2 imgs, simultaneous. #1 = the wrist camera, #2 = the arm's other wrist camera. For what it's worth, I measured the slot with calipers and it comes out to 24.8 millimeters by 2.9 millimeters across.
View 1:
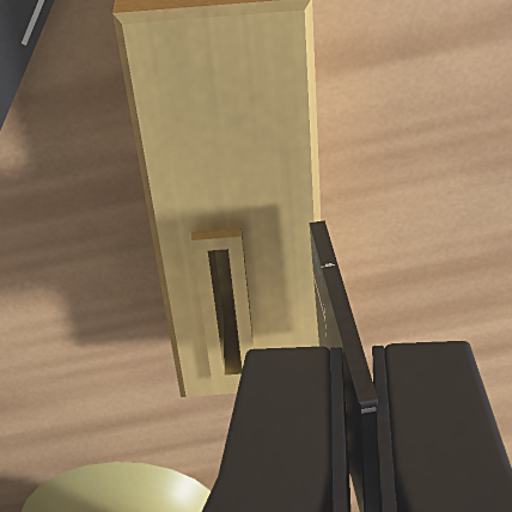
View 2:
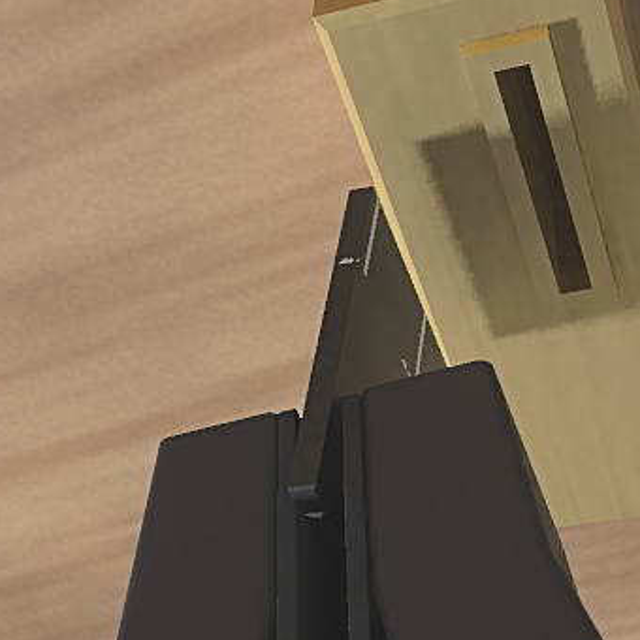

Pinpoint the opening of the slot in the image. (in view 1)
[226, 315]
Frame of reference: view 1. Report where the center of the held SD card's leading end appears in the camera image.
[321, 288]
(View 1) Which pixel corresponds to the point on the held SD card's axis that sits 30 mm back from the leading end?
[367, 458]
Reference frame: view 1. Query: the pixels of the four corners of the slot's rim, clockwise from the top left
[207, 250], [228, 249], [242, 373], [224, 375]
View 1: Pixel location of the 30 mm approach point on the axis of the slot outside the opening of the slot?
[229, 485]
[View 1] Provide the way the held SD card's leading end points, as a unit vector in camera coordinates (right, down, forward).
[-0.14, -0.62, 0.78]
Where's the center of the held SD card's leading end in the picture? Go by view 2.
[404, 289]
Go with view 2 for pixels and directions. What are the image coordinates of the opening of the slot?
[545, 185]
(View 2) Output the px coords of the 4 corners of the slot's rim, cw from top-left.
[493, 71], [529, 63], [592, 288], [560, 294]
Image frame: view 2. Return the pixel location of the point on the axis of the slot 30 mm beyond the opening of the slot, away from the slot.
[566, 457]
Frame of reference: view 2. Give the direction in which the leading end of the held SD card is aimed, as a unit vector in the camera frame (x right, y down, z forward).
[0.19, -0.66, 0.73]
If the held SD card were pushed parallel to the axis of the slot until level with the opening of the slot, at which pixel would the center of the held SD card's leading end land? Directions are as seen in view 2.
[405, 269]
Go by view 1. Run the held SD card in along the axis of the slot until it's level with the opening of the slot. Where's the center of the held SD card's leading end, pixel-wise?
[320, 276]
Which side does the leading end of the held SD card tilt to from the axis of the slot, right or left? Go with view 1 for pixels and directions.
Left
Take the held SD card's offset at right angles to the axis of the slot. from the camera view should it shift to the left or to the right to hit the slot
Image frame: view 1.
to the left
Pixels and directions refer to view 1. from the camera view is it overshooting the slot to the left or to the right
to the right
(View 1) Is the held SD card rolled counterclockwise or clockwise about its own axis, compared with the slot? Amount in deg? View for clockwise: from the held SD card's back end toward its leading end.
Counterclockwise, 1 degree
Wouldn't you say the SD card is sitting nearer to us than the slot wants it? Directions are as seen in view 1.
Yes
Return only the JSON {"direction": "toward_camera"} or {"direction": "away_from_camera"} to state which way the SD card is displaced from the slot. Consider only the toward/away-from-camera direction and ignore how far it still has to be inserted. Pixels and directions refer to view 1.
{"direction": "toward_camera"}
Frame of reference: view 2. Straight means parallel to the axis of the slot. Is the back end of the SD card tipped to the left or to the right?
left
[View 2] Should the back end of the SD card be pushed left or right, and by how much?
Right, 5°
